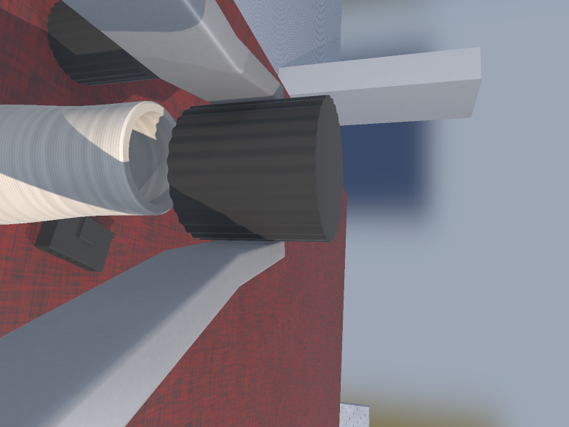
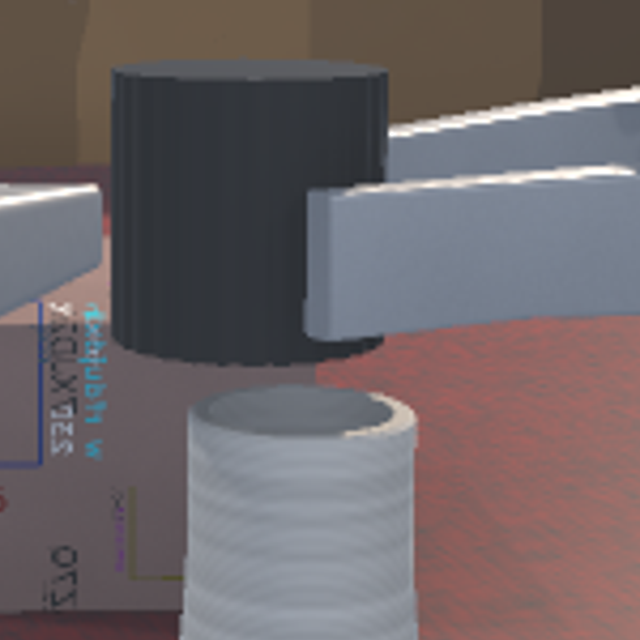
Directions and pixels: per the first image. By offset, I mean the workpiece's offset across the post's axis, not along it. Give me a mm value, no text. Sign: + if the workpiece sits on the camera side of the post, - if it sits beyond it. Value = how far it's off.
-5.2

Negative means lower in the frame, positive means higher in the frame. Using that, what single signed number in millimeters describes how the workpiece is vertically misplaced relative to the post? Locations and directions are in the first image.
-3.9 mm

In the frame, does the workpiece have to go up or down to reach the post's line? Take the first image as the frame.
It has to go up in the frame.

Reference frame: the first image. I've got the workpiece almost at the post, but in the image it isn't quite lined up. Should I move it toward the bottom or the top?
top
